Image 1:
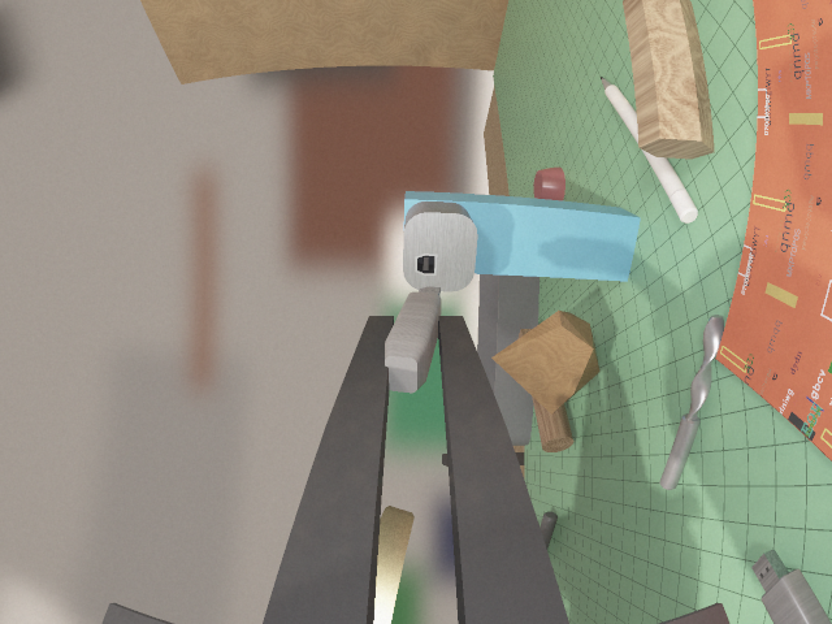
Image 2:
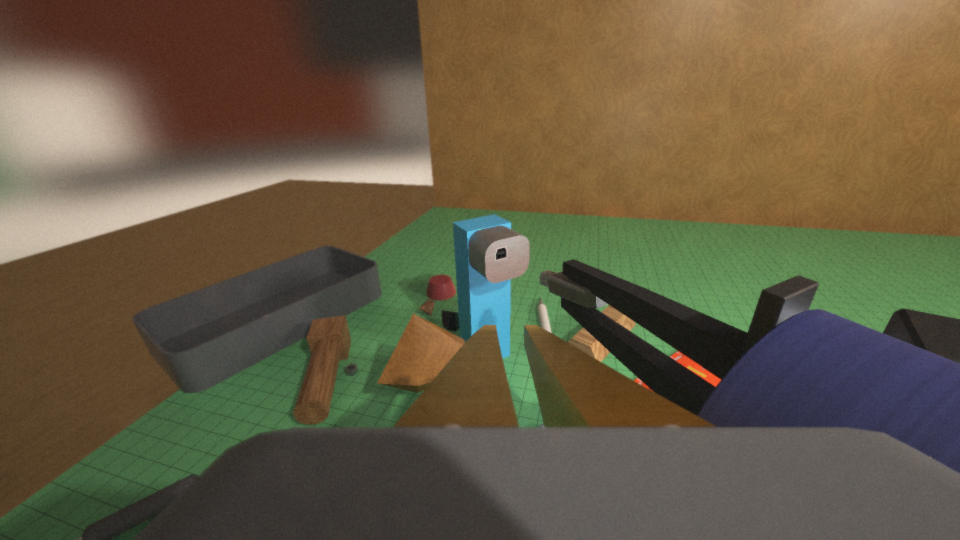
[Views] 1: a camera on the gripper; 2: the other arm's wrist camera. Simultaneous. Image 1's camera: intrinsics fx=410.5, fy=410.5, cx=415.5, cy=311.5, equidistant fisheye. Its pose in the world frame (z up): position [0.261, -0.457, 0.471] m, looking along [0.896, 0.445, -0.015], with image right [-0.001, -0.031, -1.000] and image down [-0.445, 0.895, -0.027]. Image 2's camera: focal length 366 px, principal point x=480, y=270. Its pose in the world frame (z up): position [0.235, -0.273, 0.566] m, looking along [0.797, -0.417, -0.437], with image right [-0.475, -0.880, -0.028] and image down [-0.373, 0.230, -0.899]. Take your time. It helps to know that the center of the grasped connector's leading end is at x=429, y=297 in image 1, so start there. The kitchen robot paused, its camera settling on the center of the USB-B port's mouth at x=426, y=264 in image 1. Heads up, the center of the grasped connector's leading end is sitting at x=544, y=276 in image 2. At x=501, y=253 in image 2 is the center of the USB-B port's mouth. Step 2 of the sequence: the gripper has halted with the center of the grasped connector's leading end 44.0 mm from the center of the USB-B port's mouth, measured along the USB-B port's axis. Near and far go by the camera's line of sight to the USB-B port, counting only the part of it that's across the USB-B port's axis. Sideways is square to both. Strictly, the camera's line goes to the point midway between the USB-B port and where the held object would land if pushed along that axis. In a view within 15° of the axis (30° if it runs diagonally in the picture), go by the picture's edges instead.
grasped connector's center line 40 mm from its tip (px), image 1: x=407, y=358
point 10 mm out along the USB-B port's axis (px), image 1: x=426, y=272
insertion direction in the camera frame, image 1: [0.00, -0.44, 0.90]
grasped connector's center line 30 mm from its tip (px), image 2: x=579, y=289
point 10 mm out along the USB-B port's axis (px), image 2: x=509, y=258
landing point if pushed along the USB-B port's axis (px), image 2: x=506, y=252
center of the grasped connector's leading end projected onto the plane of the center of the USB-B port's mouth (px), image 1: x=426, y=256

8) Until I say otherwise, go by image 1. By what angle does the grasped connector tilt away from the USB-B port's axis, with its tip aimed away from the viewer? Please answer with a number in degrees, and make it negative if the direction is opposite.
1

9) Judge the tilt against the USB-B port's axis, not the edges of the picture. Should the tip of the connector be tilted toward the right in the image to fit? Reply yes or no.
no

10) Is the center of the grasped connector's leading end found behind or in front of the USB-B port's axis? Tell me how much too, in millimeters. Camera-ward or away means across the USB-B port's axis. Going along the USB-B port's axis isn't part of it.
in front, 3.9 mm

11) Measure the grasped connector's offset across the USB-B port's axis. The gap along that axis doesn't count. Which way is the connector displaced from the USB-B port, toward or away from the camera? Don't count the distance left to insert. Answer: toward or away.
toward

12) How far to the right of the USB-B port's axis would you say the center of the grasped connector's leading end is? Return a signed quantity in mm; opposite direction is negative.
0.6
